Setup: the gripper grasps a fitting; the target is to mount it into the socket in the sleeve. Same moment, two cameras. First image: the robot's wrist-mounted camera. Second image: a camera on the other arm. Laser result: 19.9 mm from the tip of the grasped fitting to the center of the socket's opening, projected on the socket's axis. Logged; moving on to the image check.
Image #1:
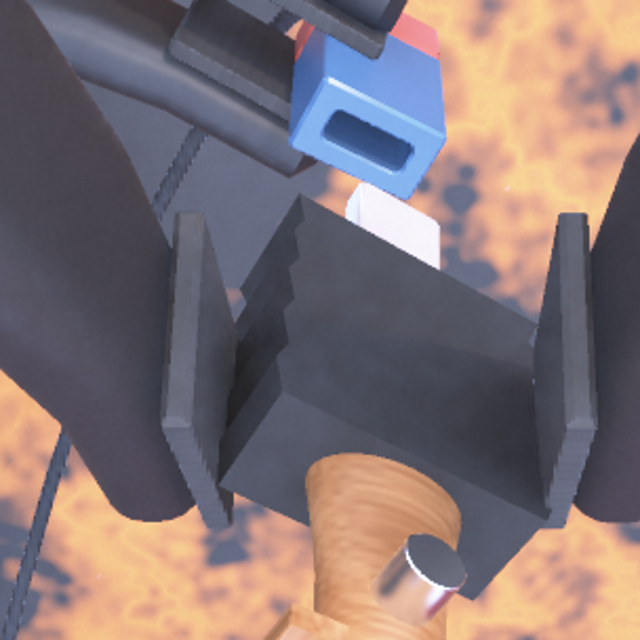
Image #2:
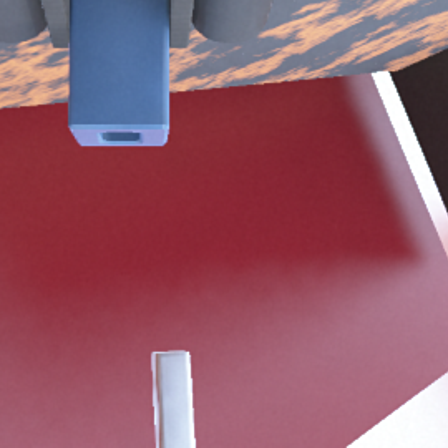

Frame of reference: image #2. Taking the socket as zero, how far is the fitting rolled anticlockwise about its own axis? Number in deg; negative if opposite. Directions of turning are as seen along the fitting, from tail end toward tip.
-3
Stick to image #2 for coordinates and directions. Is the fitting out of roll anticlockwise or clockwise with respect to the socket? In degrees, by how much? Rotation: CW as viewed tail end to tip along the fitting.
Clockwise, 3°
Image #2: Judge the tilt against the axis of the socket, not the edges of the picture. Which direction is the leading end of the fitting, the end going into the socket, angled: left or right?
left
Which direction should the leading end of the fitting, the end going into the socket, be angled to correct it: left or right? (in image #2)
right
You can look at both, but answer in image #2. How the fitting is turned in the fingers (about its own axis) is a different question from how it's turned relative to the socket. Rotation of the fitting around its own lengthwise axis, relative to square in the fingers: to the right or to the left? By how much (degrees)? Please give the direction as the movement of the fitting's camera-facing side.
Right, 32°
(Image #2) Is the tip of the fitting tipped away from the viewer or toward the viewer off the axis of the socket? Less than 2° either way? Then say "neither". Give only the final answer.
Away
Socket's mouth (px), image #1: (367, 143)
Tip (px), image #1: (393, 213)
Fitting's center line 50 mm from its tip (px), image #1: (381, 580)
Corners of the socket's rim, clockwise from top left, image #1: (336, 108), (415, 147), (398, 175), (319, 138)
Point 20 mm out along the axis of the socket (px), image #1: (368, 250)
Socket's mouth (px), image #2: (120, 138)
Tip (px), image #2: (169, 352)
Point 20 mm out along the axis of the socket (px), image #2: (119, 353)
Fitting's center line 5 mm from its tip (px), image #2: (172, 409)
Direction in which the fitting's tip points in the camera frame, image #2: [-0.05, -0.96, 0.27]
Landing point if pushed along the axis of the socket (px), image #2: (168, 138)
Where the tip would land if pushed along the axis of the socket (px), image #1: (390, 108)
